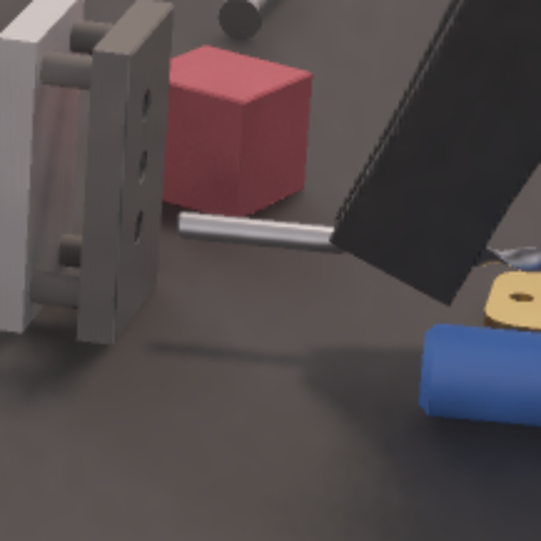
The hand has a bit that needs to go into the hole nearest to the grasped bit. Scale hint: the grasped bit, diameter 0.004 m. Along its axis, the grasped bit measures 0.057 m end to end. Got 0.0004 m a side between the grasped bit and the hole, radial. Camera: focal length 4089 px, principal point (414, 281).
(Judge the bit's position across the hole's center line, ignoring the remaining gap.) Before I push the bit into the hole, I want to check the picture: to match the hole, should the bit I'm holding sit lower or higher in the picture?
lower

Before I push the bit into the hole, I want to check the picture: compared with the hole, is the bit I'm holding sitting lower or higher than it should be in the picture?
higher

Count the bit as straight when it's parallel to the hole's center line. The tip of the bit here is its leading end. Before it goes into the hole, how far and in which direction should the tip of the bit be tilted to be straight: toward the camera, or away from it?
6° away from the camera

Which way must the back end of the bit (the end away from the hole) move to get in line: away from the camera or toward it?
Toward it

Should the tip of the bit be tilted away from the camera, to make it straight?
Yes

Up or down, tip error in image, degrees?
Down 2°

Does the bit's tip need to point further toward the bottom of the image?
No

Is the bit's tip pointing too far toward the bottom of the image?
Yes
